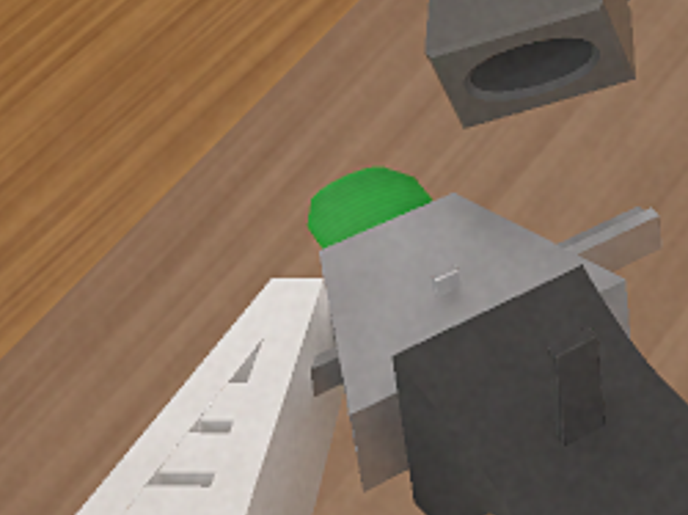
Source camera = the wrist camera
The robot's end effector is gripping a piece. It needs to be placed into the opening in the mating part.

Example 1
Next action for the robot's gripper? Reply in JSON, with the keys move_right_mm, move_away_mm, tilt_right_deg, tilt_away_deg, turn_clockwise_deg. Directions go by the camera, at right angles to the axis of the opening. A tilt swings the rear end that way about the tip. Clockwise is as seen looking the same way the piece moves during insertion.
{"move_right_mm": 13.1, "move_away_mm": -8.0, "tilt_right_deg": -27, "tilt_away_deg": 12, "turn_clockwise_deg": -16}

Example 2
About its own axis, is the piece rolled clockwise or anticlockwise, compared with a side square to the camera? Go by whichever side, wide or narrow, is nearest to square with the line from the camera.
clockwise

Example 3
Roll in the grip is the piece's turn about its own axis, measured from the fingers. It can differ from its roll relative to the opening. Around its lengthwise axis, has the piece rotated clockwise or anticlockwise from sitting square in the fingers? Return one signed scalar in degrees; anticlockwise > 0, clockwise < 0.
2

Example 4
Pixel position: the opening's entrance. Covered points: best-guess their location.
(532, 69)

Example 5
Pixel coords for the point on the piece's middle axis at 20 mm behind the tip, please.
(465, 338)

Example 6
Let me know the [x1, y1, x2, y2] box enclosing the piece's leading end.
[311, 166, 386, 206]

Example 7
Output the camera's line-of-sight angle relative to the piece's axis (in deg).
40

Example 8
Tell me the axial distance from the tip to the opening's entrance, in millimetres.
4

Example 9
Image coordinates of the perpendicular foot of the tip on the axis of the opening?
(532, 110)

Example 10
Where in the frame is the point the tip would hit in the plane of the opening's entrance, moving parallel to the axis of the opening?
(354, 143)
